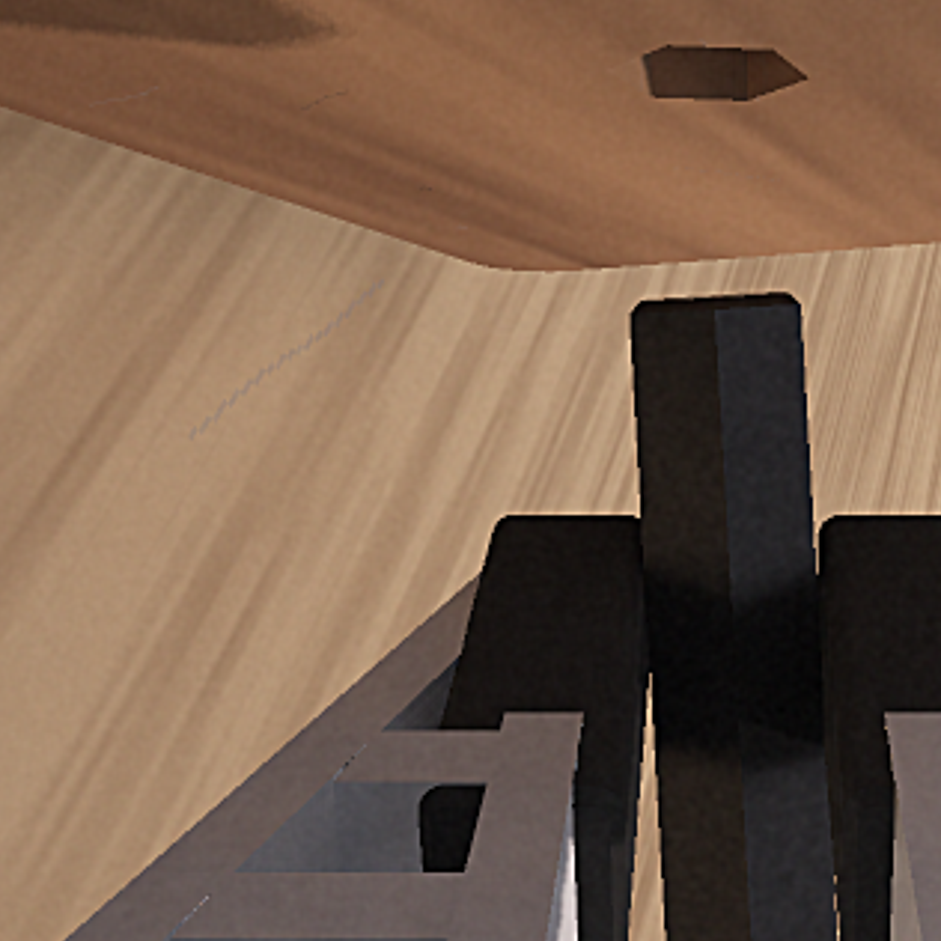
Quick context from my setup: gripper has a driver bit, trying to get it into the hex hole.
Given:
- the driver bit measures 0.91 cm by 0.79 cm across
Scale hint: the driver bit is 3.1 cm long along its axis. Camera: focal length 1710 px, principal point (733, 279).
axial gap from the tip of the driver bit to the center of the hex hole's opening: 10.8 mm
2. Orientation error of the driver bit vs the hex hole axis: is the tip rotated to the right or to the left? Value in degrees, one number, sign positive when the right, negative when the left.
-3
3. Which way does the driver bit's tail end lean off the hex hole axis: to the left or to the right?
right
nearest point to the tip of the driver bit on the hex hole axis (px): (708, 296)
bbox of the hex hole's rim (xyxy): [612, 45, 805, 100]
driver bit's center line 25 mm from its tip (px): (745, 827)
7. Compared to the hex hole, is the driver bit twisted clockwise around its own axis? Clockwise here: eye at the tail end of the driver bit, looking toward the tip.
yes
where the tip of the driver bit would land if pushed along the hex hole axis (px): (715, 74)
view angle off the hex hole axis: 73°
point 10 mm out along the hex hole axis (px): (708, 279)
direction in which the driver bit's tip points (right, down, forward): [-0.06, -1.00, 0.00]
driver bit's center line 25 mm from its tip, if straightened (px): (713, 852)
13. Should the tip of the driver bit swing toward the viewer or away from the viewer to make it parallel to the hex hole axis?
away
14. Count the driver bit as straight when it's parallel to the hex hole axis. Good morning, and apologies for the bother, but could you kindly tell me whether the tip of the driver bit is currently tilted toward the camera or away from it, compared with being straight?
Toward
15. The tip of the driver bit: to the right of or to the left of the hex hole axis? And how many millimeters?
right, 0.3 mm
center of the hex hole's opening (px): (709, 74)
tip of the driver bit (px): (714, 296)
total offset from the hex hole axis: 0.3 mm
